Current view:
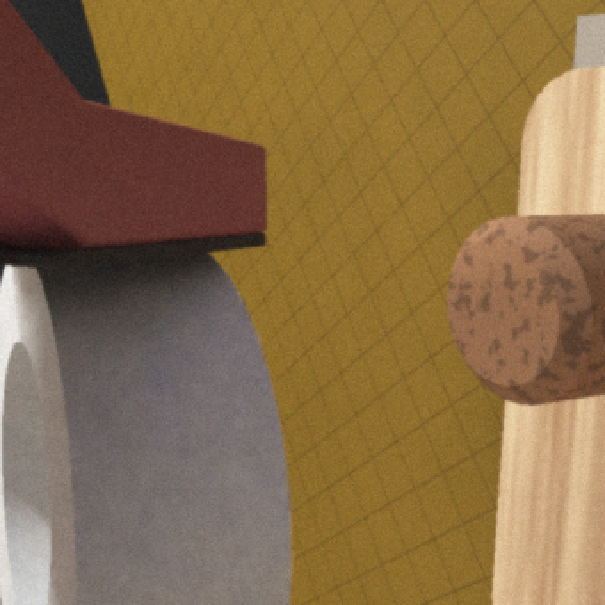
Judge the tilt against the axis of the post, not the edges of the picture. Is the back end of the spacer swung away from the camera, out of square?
Yes
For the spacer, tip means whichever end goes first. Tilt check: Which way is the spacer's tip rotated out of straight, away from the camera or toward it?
The tip is rotated 6° toward the camera.
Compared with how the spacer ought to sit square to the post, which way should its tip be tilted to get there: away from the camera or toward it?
Away from the camera
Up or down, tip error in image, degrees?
Down 2°
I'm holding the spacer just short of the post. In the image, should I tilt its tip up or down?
Up
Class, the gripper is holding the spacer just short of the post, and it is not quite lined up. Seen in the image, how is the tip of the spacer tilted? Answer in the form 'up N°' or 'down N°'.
down 2°
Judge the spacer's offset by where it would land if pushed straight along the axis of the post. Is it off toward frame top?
No
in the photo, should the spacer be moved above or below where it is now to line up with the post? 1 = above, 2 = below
1
